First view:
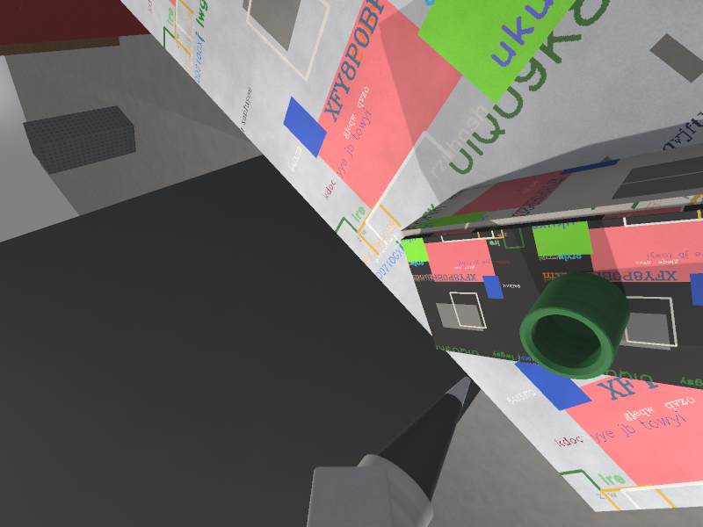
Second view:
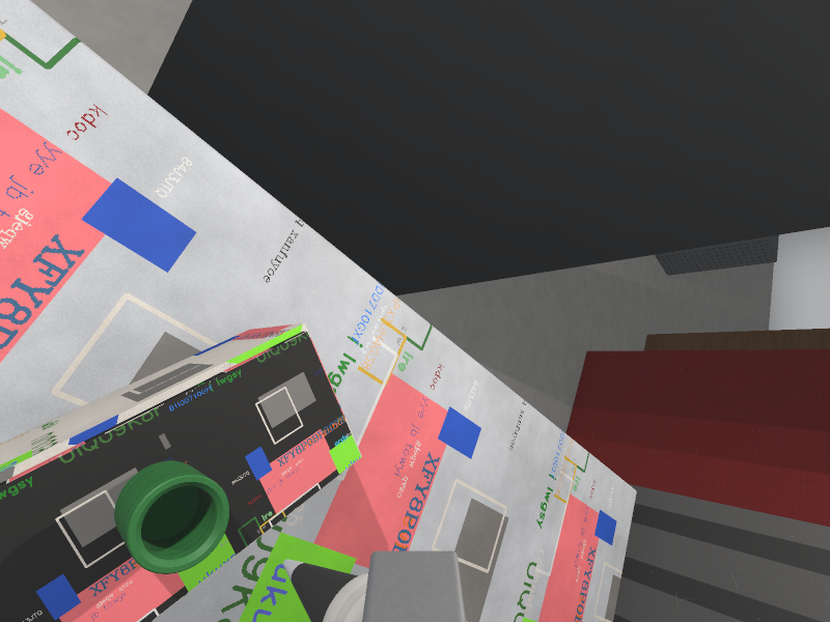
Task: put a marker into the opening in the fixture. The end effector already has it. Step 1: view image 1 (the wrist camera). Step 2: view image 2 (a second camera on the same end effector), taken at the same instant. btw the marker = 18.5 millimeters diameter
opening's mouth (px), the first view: (562, 344)
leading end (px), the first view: (467, 379)
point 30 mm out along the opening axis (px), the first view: (529, 406)
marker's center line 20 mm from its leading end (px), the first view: (432, 431)
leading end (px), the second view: (286, 562)
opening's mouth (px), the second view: (182, 523)
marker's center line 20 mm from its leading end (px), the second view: (322, 592)
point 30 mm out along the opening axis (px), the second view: (214, 558)
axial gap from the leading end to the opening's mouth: 35.7 mm
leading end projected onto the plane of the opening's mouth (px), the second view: (237, 524)
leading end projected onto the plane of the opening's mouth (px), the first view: (516, 313)

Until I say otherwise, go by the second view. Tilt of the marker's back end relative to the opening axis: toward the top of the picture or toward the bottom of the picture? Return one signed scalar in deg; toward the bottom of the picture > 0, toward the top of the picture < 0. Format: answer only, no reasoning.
-1

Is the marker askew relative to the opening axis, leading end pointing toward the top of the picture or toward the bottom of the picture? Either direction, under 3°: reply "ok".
ok

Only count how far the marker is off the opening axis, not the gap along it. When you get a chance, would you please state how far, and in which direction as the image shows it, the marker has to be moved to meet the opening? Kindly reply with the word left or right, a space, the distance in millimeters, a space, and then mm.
left 16.2 mm

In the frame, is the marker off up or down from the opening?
down

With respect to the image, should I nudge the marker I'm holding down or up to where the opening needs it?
up

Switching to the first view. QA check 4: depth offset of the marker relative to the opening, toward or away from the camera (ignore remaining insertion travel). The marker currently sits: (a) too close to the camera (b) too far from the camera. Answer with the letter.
a

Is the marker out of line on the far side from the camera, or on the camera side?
On the camera side, 1.6 mm.
